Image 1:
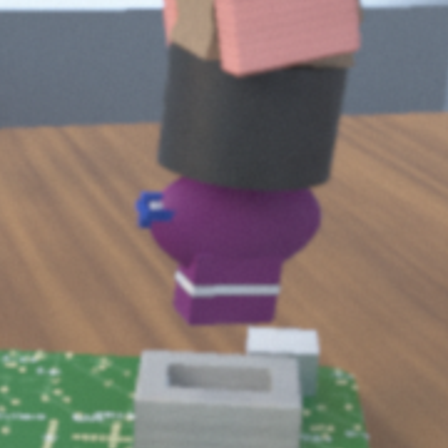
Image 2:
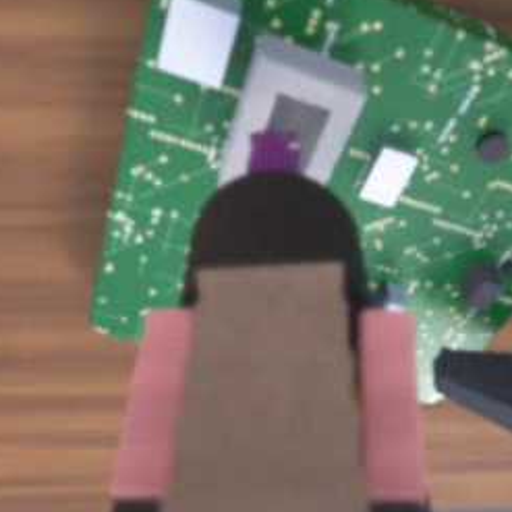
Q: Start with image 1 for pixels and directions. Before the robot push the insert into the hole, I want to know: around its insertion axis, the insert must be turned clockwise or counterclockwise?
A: Clockwise
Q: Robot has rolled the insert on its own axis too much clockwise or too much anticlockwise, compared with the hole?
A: anticlockwise
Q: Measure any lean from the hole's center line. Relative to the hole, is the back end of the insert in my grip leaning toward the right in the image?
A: Yes
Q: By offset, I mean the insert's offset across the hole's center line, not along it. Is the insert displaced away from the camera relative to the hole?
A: Yes
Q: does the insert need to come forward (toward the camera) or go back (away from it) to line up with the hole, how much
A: forward, 1.8 mm
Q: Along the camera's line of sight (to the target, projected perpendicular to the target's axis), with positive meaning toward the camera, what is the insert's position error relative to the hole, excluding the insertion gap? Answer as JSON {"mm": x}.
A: {"mm": -1.8}
